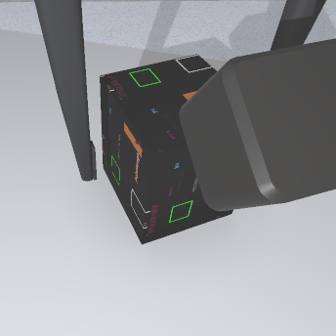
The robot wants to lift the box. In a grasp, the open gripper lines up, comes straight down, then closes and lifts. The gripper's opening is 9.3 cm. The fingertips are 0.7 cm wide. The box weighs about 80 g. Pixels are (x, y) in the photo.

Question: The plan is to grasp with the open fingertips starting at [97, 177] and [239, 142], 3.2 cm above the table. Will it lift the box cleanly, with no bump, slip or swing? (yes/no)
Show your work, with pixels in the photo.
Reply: Way in: clear.
The fingers overlap it by 4.4 cm from their tips.
Width at the pads: 6.2 cm
Once gripped, the pads press on it head-on.
Weight: about 80 g
Center of mass: [169, 149], 0.4 cm horizontally from the middle of where it's gripped
The pads can hold that.
Answer: yes
